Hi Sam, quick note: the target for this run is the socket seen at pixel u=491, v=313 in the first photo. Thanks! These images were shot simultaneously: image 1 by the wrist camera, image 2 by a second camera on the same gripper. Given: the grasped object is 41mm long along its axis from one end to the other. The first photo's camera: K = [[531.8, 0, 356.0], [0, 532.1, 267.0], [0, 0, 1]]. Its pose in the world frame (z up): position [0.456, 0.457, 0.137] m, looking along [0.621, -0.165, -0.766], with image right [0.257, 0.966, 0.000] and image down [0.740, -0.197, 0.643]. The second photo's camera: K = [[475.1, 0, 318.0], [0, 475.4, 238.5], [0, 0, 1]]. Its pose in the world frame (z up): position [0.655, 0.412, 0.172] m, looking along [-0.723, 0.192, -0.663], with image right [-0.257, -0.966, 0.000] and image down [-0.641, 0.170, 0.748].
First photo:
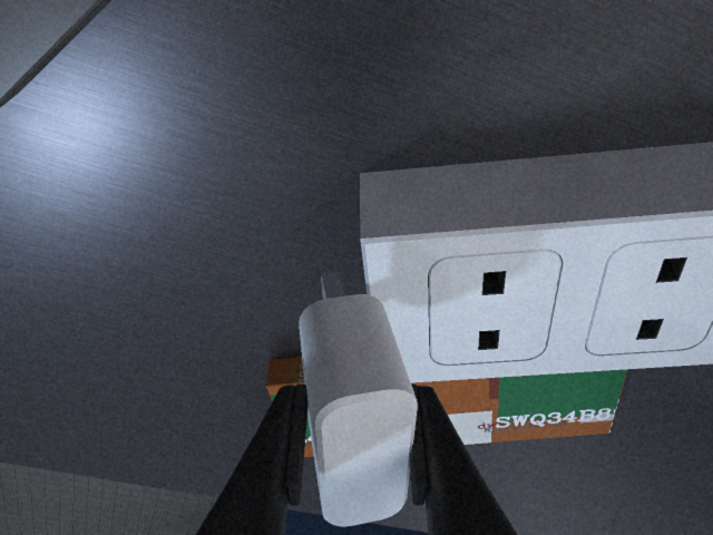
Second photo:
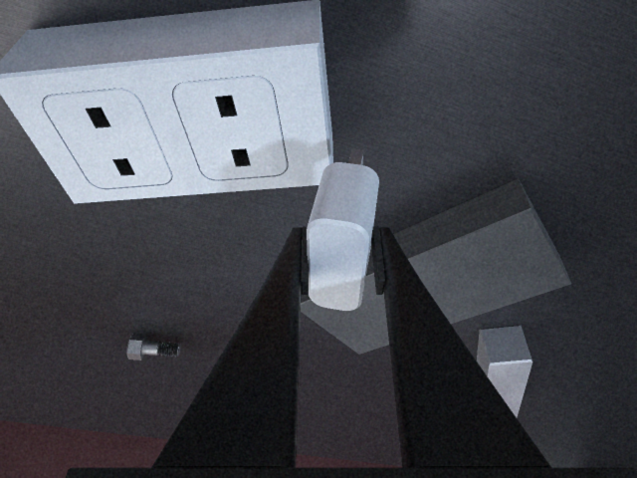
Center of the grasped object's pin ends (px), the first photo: (331, 316)
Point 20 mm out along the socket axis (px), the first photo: (506, 370)
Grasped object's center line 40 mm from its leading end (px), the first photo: (365, 464)
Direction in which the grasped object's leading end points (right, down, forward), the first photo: [-0.20, -0.62, 0.76]
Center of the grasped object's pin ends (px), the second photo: (355, 180)
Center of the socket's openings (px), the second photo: (234, 133)
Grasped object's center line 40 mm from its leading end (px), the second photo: (336, 268)
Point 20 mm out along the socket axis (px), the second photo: (226, 170)
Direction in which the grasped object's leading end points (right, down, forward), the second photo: [0.20, -0.74, 0.64]
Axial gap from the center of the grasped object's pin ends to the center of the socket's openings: 12.3 mm
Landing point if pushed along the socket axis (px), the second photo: (353, 158)
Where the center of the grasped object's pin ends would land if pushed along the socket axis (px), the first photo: (333, 283)
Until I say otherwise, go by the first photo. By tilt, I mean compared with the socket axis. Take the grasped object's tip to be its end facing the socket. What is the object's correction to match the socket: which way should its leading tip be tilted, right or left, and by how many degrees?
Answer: Right, 11 degrees
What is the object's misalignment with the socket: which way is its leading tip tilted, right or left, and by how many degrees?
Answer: Left, 11 degrees
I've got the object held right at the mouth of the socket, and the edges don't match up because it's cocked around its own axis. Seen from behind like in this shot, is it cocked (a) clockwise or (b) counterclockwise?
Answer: a
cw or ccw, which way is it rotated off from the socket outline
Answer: cw
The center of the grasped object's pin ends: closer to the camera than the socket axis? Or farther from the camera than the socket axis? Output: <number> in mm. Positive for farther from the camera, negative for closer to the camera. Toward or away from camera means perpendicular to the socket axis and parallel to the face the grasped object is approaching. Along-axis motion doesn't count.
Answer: -17.6
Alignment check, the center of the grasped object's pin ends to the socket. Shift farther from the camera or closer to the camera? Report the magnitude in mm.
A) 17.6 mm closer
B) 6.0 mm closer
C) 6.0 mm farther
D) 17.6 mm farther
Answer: D
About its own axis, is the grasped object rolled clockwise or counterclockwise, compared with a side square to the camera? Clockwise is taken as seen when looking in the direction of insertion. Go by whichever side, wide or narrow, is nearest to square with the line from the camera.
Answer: Clockwise
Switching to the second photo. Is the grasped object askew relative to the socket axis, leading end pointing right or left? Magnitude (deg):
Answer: Right, 11°
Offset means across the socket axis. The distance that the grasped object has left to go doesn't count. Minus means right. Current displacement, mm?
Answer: -43.8 mm
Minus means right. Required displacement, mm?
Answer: 43.8 mm
